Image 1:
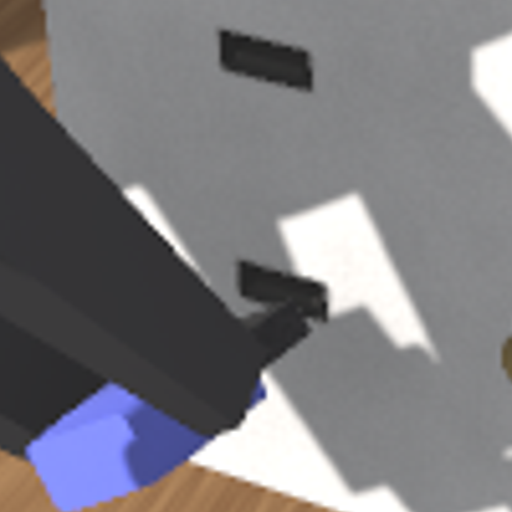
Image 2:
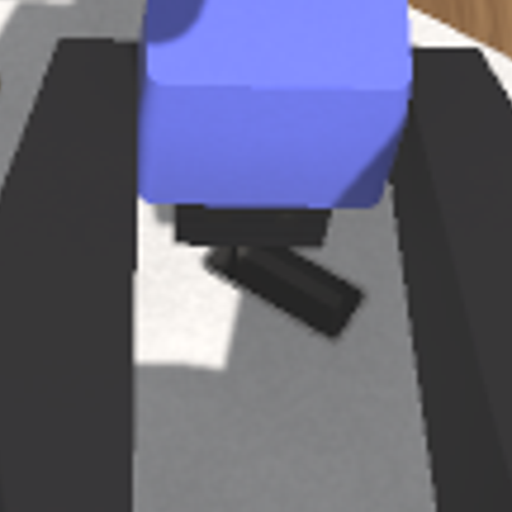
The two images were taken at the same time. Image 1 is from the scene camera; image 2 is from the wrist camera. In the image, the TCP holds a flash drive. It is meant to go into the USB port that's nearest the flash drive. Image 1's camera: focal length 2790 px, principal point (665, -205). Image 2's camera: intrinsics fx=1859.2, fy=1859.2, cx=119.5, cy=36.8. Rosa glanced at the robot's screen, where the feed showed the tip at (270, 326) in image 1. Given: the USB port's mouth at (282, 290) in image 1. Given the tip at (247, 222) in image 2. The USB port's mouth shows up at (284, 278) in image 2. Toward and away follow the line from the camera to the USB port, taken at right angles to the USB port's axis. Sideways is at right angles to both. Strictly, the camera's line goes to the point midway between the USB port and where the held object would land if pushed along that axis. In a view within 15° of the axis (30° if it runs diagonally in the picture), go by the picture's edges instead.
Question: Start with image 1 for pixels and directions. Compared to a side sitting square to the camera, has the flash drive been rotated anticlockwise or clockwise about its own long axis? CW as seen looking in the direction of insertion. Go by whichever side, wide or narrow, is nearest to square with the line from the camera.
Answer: clockwise
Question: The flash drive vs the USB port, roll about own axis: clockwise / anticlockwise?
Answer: anticlockwise
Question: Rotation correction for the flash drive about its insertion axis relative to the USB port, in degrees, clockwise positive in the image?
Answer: +32
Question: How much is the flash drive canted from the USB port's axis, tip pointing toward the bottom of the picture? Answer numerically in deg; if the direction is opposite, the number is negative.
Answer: 2
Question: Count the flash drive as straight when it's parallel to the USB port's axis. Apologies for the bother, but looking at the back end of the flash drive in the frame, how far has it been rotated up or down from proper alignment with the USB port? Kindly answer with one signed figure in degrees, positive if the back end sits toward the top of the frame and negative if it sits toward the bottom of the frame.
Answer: +2°
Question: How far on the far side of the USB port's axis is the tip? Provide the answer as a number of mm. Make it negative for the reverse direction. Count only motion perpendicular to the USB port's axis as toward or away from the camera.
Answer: -2.9
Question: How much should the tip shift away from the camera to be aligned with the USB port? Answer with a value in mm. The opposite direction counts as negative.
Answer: 2.9
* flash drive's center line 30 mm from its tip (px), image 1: (94, 461)
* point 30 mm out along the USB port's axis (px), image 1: (119, 422)
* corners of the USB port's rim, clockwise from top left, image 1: (237, 259), (325, 285), (328, 323), (240, 296)
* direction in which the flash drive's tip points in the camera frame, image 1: [0.51, -0.32, 0.80]
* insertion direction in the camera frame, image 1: [0.47, -0.33, 0.82]
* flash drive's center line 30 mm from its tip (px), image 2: (277, 35)
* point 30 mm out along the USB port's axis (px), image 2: (308, 103)
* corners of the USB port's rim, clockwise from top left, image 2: (236, 217), (366, 293), (335, 342), (203, 264)
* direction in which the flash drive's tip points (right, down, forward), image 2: [-0.01, 0.50, 0.87]
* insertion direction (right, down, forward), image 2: [0.02, 0.51, 0.86]
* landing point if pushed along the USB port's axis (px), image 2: (244, 260)
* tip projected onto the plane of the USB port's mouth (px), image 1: (308, 295)
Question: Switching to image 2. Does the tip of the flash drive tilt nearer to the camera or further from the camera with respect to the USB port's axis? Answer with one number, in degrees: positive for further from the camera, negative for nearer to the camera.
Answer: 1
